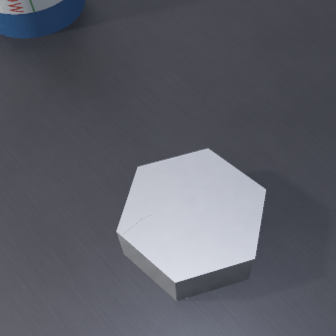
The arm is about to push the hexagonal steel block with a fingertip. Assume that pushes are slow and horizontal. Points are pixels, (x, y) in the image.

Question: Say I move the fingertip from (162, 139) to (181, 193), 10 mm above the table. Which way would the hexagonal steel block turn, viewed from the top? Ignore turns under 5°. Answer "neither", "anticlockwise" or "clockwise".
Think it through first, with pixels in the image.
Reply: In the image, it goes mostly down.
The center of mass is at (192, 222).
The push's line passes through the center of mass.
Pushing down, through the center of mass, slides it with almost no turn.
Answer: neither
